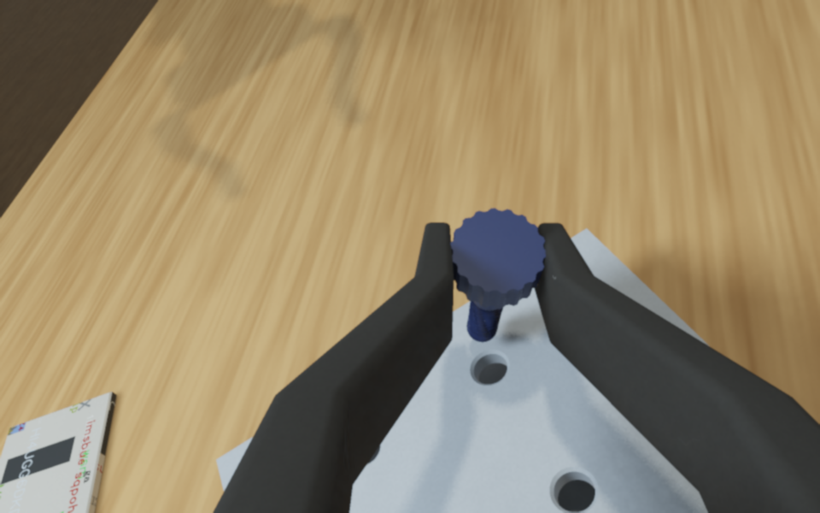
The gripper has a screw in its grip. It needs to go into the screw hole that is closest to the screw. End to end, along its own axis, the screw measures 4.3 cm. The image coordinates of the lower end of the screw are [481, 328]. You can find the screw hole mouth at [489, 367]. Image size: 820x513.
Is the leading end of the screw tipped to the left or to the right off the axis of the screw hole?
Left
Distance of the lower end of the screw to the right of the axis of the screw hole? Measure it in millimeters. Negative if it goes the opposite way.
2.8
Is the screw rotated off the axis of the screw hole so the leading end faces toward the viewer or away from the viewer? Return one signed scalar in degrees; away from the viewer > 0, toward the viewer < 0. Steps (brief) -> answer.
Leading end at [481, 328]
30 mm back along its center line: [492, 278]
If it were straight, that would be at [445, 255]
The difference has a component of 33.5 px toward the viewer
At about 3.36 px/mm, that's 33.5 / 3.36 = 10.0 mm
Its back end leans asin(10.0 / 30) = 19° that way, so its leading end points away from the viewer
So: 19
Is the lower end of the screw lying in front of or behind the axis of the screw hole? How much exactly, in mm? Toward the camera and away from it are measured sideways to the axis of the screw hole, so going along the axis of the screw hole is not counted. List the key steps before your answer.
Leading end at [481, 328], screw hole at [489, 367]
Gap along the axis ≈ 8.0 mm
Pushed straight in, it lands at [490, 344]
Its miss has a component of 20.0 px away from the viewer
Scale that way ≈ 3.2 px/mm
Offset = 20.0 / 3.2 = 6.2 mm
So: Behind, 6.2 mm
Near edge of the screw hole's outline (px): [496, 380]
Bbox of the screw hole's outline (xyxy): [472, 352, 506, 382]
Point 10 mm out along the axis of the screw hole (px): [479, 347]
